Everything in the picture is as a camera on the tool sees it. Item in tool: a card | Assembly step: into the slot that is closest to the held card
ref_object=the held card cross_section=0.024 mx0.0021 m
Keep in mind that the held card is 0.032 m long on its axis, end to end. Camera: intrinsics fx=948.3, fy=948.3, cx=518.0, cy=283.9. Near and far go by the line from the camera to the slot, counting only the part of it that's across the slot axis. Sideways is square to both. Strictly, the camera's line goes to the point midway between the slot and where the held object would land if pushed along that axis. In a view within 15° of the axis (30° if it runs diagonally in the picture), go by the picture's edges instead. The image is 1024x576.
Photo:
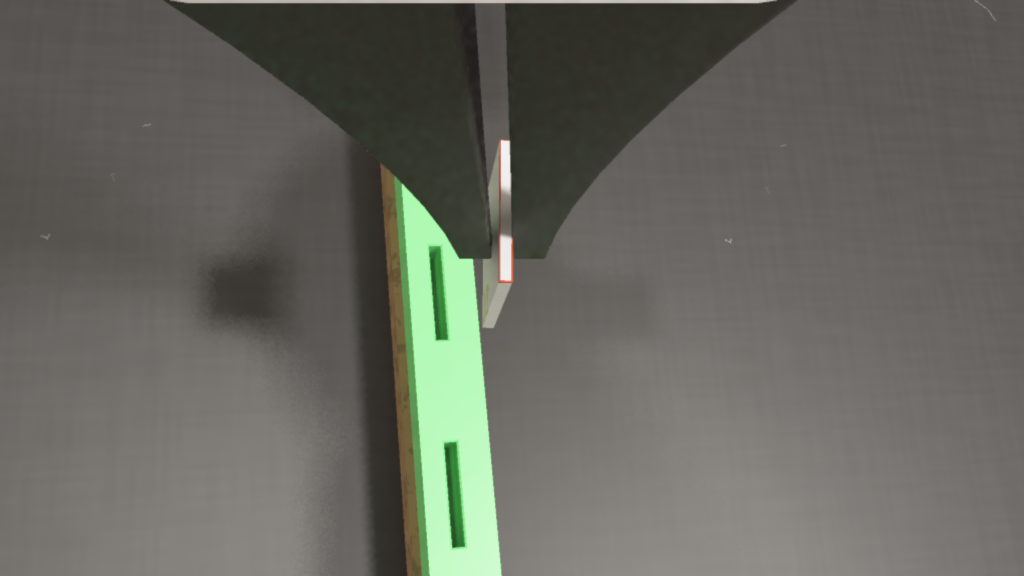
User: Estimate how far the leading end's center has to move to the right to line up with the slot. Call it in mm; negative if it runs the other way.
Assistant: -6.8

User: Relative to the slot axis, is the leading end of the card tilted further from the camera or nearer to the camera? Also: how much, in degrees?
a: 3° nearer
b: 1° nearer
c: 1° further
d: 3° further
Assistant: d

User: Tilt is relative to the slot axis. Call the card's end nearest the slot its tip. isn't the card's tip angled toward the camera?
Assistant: no

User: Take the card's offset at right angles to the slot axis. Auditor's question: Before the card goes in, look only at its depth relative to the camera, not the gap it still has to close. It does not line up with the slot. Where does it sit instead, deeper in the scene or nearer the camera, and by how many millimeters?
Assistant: Nearer the camera, 10.4 mm

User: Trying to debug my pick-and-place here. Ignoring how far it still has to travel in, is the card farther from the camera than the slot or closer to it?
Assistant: Closer

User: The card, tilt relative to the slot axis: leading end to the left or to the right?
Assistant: Right

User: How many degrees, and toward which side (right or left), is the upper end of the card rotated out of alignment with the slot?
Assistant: 5° to the left

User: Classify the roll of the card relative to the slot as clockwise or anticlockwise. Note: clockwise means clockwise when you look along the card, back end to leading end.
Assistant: Clockwise
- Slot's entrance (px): [438, 291]
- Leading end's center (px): [488, 266]
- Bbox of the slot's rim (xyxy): [428, 245, 448, 340]
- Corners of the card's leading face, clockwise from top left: [483, 207], [494, 208], [493, 328], [482, 327]
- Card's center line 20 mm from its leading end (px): [498, 233]
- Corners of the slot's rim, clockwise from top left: [428, 245], [440, 245], [448, 339], [435, 340]
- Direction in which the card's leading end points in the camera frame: [-0.12, 0.27, 0.96]
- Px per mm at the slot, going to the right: 3.9
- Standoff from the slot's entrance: 61.9 mm
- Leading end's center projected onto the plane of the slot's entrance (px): [442, 339]
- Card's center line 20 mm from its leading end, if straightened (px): [510, 232]
